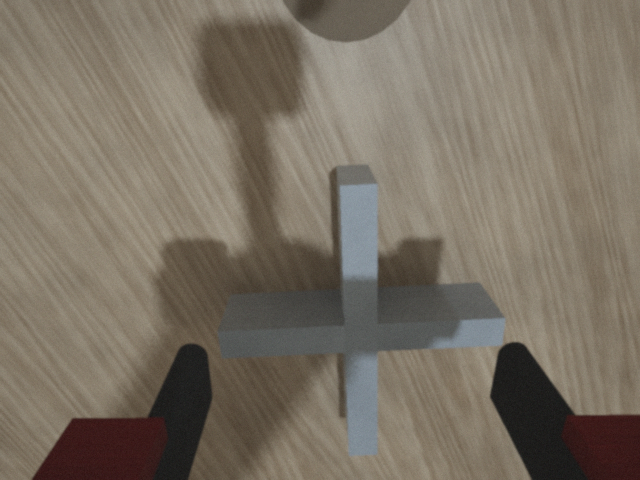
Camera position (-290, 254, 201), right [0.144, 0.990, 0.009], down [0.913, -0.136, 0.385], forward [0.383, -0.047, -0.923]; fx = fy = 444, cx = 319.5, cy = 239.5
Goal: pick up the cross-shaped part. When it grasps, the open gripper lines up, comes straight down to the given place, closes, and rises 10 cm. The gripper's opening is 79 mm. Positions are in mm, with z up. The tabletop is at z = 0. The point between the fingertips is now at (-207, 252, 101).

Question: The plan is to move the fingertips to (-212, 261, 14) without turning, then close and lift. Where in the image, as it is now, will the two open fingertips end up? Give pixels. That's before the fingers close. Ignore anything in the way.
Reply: (270, 236) and (444, 235)

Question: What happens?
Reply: It's held firmly, and lifts cleanly.

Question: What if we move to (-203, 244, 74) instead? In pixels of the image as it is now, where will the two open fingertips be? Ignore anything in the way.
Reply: (209, 334) and (441, 333)

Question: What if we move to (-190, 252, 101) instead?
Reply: (224, 420) and (492, 418)
